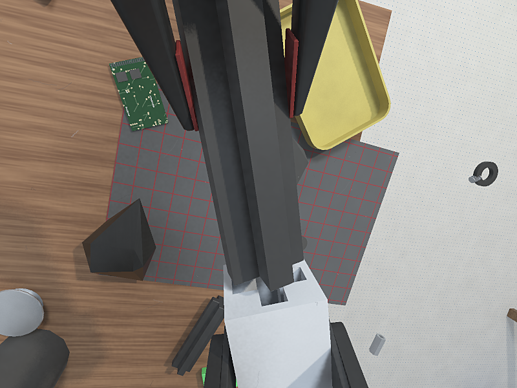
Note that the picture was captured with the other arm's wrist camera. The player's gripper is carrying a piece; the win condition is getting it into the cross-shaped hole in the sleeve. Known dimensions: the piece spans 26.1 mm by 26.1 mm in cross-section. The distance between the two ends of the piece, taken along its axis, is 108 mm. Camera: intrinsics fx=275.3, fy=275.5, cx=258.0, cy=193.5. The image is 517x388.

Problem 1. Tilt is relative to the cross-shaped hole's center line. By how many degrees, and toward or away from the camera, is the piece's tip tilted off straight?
2 degrees, away from the camera.
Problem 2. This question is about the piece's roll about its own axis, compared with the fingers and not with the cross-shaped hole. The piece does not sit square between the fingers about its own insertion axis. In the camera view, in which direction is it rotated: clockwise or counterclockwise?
Counterclockwise
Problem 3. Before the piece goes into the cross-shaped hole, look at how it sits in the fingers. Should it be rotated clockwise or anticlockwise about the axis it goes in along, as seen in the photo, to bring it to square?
It should be rotated clockwise.
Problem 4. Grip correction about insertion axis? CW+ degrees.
+14°
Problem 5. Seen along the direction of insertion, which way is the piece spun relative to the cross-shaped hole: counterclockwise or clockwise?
It's spun counterclockwise.
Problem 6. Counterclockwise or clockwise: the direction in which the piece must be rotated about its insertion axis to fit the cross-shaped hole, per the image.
clockwise
